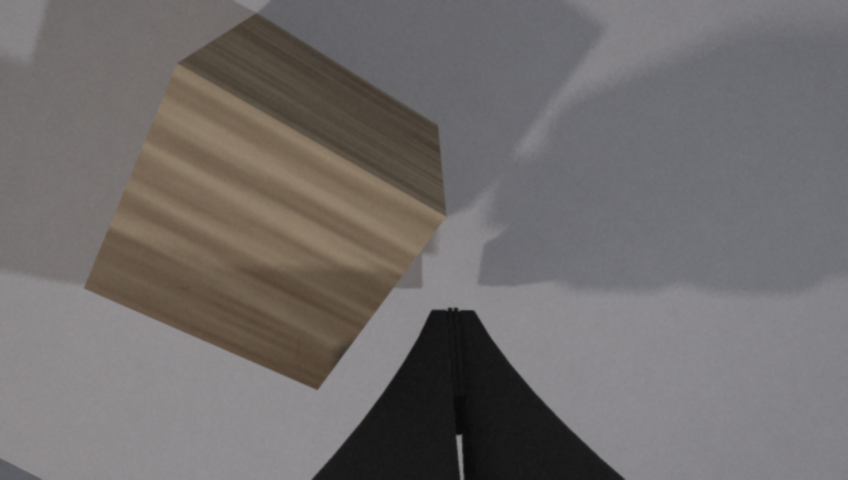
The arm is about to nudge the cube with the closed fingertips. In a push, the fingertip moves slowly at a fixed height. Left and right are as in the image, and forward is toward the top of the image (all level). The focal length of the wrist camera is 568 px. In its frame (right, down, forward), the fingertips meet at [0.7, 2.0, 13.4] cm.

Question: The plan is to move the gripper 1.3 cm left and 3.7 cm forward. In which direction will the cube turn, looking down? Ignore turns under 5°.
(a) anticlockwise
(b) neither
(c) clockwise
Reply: a

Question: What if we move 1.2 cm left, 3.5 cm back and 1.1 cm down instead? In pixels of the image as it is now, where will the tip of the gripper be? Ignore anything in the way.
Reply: [402, 398]

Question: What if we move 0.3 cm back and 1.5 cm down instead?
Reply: [448, 300]

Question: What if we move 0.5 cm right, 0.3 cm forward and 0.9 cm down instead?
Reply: [471, 292]

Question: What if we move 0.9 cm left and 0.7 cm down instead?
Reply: [411, 309]

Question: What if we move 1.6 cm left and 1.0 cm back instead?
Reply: [386, 358]
